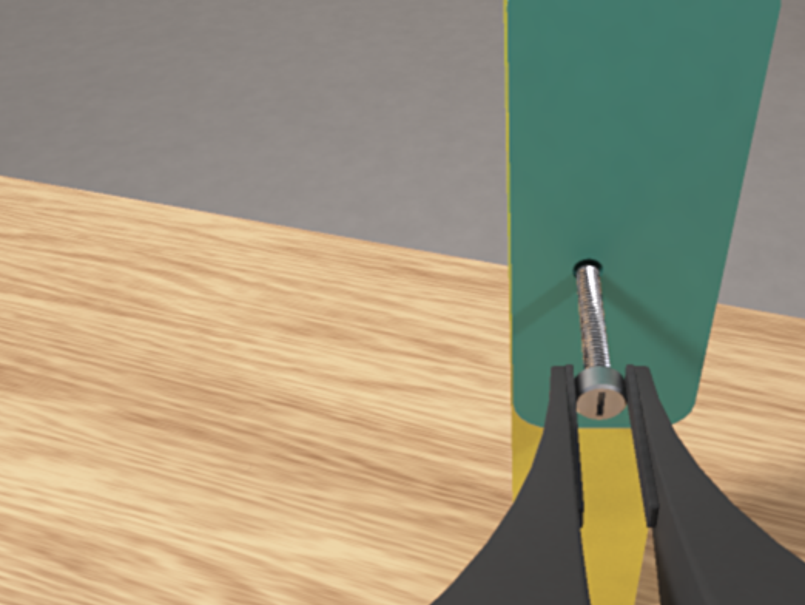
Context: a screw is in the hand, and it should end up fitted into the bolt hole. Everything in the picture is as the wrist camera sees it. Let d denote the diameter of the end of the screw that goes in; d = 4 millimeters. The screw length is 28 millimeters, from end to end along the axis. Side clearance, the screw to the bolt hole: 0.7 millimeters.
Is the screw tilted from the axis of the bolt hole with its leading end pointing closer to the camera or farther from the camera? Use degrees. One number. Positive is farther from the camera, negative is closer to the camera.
0
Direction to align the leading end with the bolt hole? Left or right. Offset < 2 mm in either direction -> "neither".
neither
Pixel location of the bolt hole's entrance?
(588, 270)
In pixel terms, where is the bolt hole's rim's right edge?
(603, 269)
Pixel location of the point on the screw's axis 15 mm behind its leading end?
(594, 337)
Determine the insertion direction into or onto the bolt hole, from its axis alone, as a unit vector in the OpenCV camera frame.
[0.00, -0.61, 0.79]
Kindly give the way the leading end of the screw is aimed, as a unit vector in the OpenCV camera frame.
[0.00, -0.61, 0.79]
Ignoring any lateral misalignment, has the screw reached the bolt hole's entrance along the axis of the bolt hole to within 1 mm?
yes
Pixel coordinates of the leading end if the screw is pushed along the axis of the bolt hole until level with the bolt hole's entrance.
(587, 273)
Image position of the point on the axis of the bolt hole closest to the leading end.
(588, 271)
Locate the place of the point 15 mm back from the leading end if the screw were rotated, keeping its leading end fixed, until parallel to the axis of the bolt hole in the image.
(594, 337)
